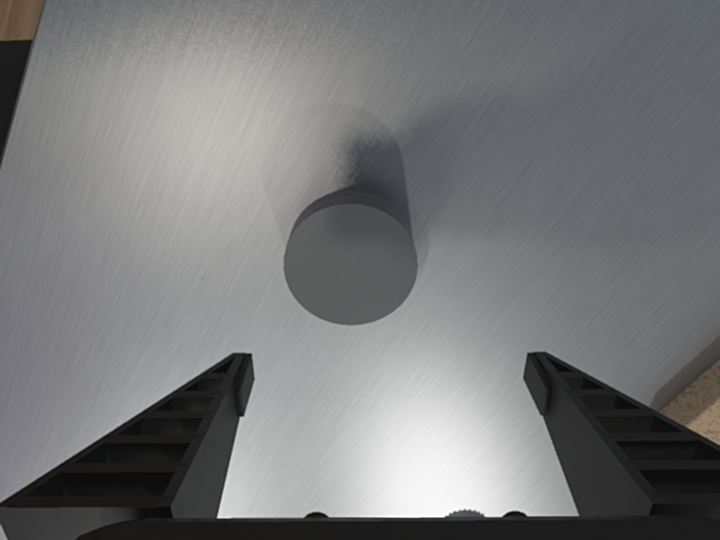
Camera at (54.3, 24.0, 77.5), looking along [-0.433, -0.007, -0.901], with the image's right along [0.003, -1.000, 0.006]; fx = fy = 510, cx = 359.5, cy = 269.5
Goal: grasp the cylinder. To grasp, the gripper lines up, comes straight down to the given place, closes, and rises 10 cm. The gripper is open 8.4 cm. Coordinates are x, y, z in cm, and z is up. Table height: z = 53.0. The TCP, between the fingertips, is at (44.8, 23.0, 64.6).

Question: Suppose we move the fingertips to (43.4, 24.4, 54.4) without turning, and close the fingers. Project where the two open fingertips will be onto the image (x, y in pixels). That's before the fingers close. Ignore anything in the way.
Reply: (264, 265) and (432, 265)

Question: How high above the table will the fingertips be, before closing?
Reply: 1.4 cm

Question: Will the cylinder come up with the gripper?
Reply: Yes

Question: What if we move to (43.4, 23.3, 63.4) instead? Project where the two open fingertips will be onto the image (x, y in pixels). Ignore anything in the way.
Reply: (253, 378) and (499, 377)

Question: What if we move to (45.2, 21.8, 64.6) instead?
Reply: (291, 354) and (565, 353)

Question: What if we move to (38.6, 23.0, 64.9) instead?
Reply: (267, 512) and (502, 510)

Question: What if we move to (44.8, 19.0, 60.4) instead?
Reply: (378, 300) and (596, 299)

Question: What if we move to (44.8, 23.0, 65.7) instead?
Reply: (247, 388) and (535, 387)

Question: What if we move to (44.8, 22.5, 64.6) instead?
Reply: (270, 365) and (540, 364)

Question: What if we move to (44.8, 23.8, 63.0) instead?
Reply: (238, 337) and (487, 336)

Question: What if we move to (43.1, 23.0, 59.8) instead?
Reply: (278, 328) and (484, 327)
